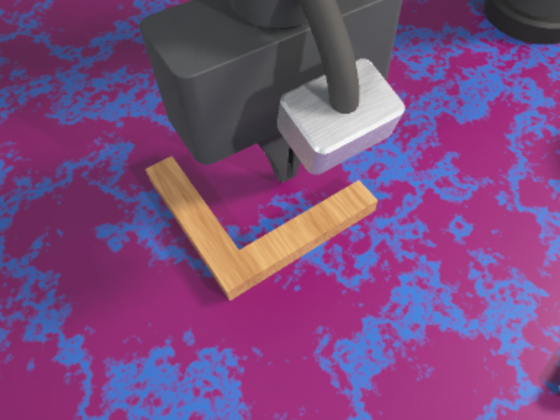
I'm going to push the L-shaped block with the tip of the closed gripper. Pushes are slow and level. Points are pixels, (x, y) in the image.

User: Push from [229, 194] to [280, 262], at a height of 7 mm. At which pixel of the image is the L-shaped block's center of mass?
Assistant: [250, 226]

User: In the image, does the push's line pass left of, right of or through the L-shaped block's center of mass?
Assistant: Through it

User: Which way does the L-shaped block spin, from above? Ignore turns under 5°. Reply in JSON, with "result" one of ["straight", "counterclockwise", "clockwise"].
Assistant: {"result": "straight"}
